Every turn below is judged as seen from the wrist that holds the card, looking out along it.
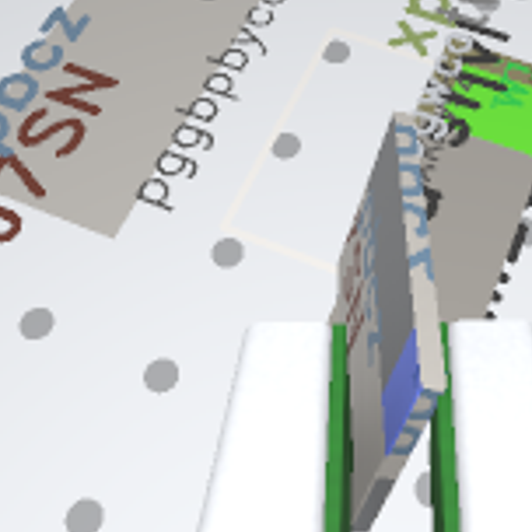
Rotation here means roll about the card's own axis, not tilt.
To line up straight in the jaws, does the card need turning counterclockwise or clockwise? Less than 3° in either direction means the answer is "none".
Counterclockwise
